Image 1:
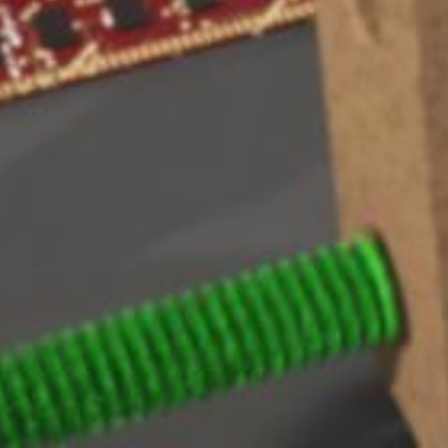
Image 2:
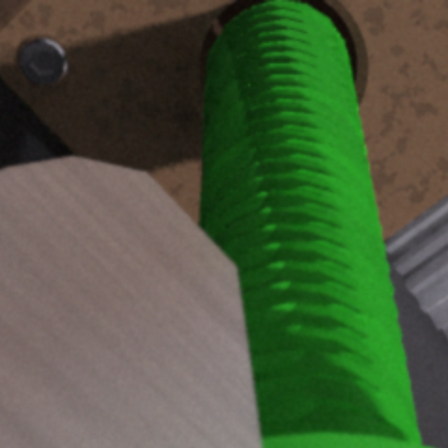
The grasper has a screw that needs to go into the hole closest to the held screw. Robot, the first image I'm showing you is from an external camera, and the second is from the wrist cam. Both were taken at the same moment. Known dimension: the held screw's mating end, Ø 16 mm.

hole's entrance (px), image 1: (387, 287)
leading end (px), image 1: (380, 287)
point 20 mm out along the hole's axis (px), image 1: (257, 329)
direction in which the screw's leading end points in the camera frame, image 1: [0.92, -0.23, 0.32]
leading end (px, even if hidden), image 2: (278, 73)
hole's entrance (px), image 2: (278, 73)
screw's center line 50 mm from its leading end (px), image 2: (292, 309)
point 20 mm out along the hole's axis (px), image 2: (282, 149)
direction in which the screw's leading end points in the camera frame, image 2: [0.01, -0.65, 0.76]
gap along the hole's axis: 1.1 mm
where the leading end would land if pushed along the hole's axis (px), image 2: (278, 69)
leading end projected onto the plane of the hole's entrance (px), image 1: (386, 285)
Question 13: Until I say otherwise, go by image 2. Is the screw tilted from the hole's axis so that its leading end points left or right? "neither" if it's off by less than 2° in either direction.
neither
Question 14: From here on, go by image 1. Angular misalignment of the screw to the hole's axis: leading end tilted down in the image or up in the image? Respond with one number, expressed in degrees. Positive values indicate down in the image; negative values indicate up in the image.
0
